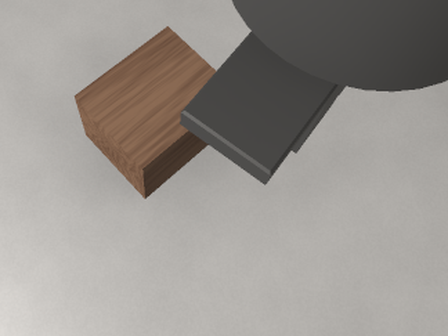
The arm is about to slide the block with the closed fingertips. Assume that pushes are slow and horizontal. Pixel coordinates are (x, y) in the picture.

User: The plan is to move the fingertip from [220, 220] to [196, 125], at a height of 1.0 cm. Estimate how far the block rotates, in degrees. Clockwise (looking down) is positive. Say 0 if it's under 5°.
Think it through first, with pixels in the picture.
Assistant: In the picture, it goes mostly up.
The center of mass is at [156, 114]. Projected to the push's height, it's at [156, 120].
The push's line passes right of the center of mass.
Pushing up, right of the center of mass, turns it counterclockwise.
Answer: -16
